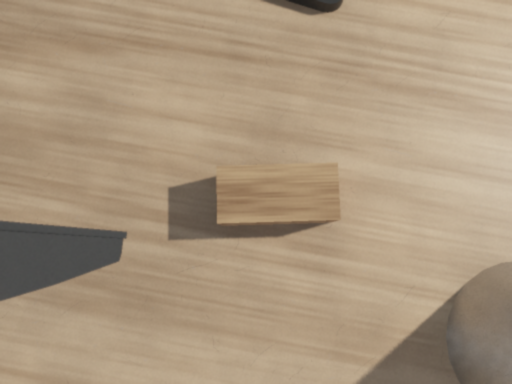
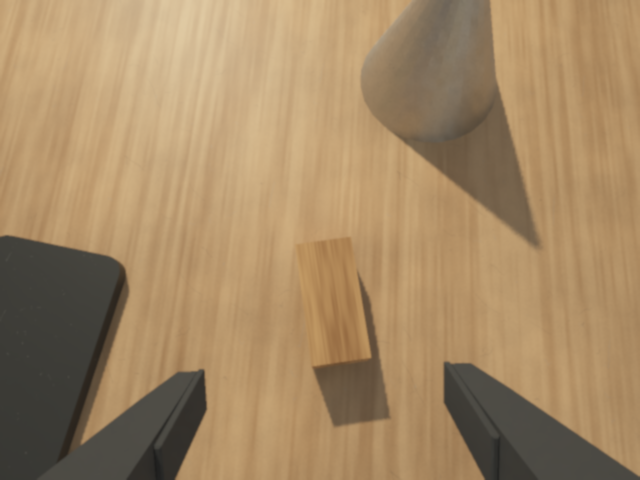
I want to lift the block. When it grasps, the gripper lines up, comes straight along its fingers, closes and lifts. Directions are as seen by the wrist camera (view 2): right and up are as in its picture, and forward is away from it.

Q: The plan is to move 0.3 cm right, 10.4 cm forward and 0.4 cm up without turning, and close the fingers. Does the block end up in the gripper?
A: No.

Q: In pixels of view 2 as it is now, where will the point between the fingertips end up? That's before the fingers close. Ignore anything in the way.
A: (329, 312)

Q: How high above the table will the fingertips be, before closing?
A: 3.6 cm
